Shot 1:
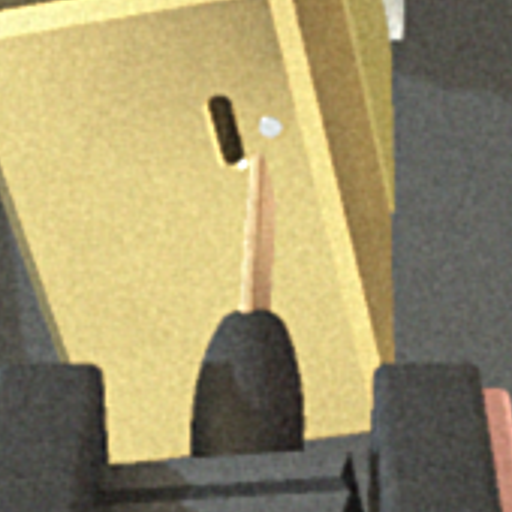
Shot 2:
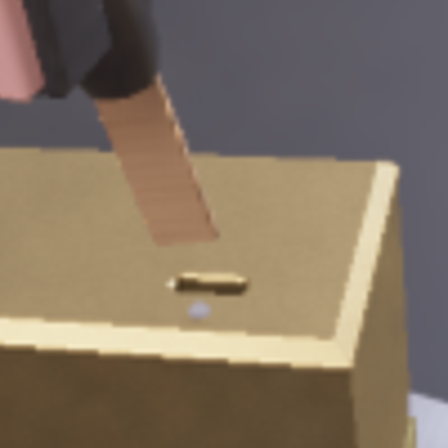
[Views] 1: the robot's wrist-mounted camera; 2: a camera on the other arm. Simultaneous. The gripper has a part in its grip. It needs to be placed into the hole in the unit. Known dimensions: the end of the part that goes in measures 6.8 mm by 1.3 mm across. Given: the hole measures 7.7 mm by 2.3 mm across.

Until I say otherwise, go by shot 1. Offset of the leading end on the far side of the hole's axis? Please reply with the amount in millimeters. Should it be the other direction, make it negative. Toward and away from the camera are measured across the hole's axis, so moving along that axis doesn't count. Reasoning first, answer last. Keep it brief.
Shot 1: leading end at (263, 179), hole at (226, 132)
Shot 2: leading end at (187, 240), hole at (209, 284)
Let g be the gap along the axis, d the offset away from shot 1's camera, and s the offset to the right in shot 1
s ≈ 3.9 mm
In shot 1 it looks 3.7 mm out along the axis: 0.54 g + 0.84 d - 0.02 s = 3.7
In shot 2 it looks 4.5 mm out along the axis: 0.77 g + 0.39 d - 0.5 s = 4.5
Solving: g = 9.0 mm, d = -1.3 mm
Answer: -1.3
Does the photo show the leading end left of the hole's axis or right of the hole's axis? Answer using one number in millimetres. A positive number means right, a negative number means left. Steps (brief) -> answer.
Leading end at (263, 179), hole at (226, 132)
Gap along the axis ≈ 9.0 mm
Pushed straight in, it lands at (268, 125)
Its miss has a component of 41.5 px right
Scale that way ≈ 10.7 px/mm
Offset = 41.5 / 10.7 = 3.9 mm
Answer: 3.9
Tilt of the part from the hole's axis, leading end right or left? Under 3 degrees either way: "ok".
ok
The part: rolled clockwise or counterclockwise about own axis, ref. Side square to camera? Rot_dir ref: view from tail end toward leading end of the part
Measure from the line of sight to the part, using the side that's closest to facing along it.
Counterclockwise
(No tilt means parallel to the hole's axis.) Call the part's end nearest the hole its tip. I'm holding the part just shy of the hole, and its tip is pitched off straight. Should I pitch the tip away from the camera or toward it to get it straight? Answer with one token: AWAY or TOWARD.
AWAY
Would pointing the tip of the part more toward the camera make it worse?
Yes
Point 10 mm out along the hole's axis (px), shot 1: (218, 193)
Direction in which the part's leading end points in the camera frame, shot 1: [0.04, -0.67, 0.74]
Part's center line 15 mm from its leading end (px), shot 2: (132, 104)
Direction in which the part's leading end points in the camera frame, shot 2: [0.29, 0.79, 0.54]
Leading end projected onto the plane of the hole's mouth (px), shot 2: (199, 311)
